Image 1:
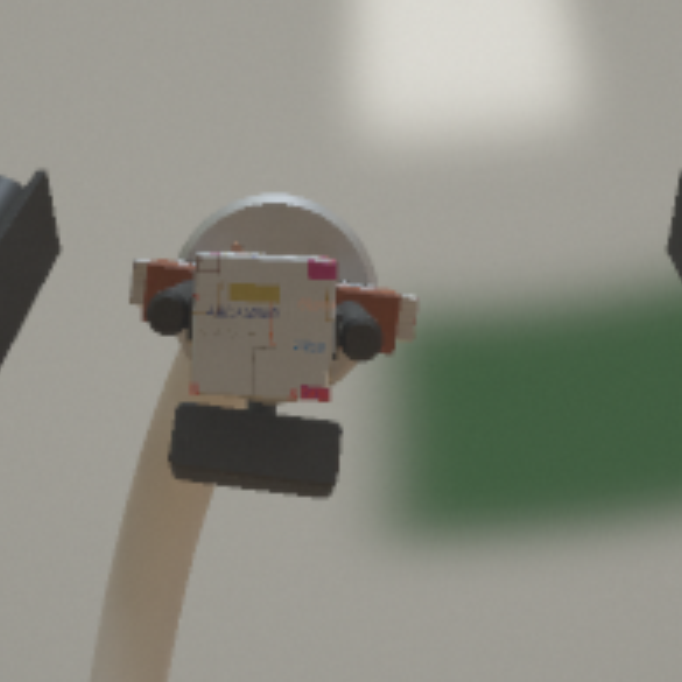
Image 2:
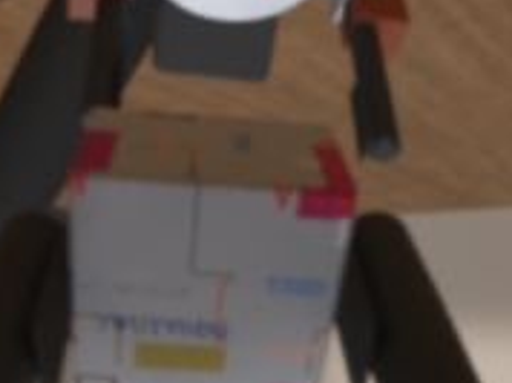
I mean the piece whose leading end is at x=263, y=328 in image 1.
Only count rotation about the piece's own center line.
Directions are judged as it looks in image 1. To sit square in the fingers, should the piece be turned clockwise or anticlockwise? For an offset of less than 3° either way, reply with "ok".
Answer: clockwise
